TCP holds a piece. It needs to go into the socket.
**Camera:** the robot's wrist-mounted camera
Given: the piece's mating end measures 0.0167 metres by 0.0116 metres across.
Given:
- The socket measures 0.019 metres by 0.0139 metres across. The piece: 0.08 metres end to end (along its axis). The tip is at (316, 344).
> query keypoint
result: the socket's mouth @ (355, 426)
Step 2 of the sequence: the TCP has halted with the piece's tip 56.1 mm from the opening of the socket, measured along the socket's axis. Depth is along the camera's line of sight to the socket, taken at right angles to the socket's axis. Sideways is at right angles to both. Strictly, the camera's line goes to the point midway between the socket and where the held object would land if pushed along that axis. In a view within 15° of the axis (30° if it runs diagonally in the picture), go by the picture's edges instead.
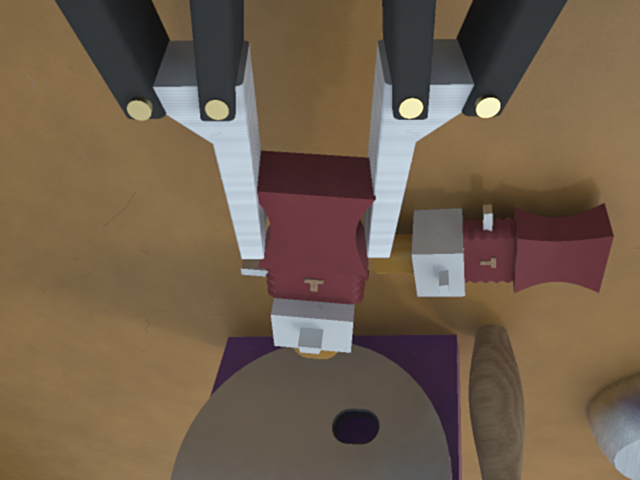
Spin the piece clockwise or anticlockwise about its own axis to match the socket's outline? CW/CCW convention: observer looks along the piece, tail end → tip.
Clockwise
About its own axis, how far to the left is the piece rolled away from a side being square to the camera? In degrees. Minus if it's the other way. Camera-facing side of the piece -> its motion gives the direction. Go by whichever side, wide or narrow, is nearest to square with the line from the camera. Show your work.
Across its tip, its midline runs from (294, 342) to (338, 346)
Square to the camera, that would run from (294, 344) to (338, 344)
So it's rolled about 7° to the left
So: 7
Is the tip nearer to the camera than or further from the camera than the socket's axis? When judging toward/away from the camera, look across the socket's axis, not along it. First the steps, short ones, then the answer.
Tip at (316, 344), socket at (355, 426)
Gap along the axis ≈ 56.1 mm
Pushed straight in, it lands at (350, 414)
Its miss has a component of 12.5 px further from the camera
Scale that way ≈ 2.2 px/mm
Offset = 12.5 / 2.2 = 5.7 mm
So: Further
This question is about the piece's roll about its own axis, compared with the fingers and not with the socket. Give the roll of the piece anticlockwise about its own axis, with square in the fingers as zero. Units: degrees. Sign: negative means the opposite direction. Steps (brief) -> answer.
Across its tip, its midline runs from (294, 342) to (338, 346)
Square in the fingers, that would run from (294, 344) to (338, 344)
So it's rolled about 7° clockwise
So: -7
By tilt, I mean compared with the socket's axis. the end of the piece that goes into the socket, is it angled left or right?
left
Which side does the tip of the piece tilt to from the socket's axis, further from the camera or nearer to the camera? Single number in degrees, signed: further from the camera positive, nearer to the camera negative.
7
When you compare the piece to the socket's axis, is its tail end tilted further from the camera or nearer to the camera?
Nearer
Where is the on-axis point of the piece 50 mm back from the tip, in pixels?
(315, 252)
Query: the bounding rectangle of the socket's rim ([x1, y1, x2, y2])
[333, 410, 377, 442]
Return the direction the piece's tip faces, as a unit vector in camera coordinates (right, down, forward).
[0.00, 0.67, 0.74]
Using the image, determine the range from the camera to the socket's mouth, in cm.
23.9 cm
